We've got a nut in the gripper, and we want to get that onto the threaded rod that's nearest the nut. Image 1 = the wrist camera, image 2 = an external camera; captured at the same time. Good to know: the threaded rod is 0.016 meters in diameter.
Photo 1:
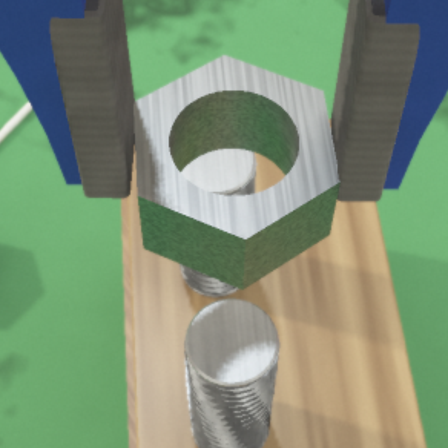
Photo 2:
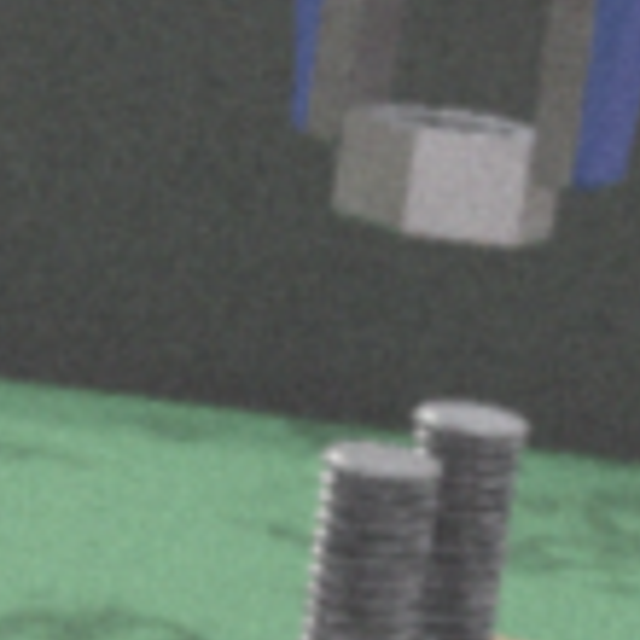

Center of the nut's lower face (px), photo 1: (232, 197)
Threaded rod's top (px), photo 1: (231, 340)
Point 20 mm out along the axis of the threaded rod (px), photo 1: (232, 284)
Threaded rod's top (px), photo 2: (383, 456)
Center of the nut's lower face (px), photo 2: (440, 223)
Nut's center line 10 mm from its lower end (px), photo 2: (452, 150)
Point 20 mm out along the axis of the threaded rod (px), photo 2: (404, 311)
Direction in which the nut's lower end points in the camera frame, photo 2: [-0.13, 0.98, 0.14]
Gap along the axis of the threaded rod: 31 mm
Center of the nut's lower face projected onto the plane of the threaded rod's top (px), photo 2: (408, 448)
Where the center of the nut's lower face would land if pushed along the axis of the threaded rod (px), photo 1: (231, 296)
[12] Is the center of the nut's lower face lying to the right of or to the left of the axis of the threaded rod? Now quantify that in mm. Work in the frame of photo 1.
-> 0 mm
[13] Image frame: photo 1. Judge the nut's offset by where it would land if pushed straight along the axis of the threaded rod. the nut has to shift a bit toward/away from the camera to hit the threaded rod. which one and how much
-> toward, 8 mm
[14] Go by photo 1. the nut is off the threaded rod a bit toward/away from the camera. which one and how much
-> away, 8 mm
